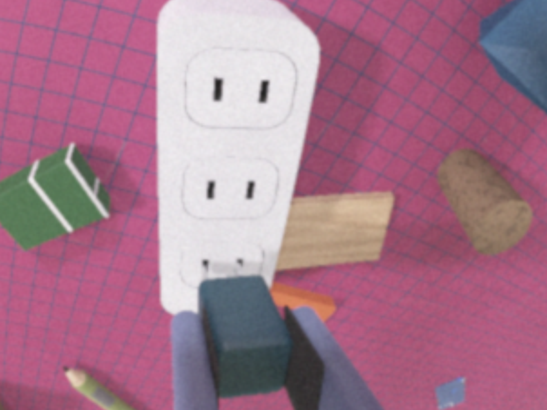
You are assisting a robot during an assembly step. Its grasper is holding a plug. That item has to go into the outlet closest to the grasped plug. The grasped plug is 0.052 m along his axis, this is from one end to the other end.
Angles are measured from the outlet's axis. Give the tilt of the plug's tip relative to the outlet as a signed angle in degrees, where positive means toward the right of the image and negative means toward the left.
-6°
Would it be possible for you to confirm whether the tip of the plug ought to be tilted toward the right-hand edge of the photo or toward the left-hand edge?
It ought to be tilted toward the right-hand edge.
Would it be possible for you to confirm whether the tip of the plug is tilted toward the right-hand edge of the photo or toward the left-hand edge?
It is tilted toward the left-hand edge.
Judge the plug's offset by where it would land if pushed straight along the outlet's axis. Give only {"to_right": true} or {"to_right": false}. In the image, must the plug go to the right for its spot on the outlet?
{"to_right": true}
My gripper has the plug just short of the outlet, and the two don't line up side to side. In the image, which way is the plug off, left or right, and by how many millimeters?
Left, 1.1 mm
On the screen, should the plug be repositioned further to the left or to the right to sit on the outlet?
It should be repositioned further to the right.
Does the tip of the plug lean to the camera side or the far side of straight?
It leans to the far side, by 12°.
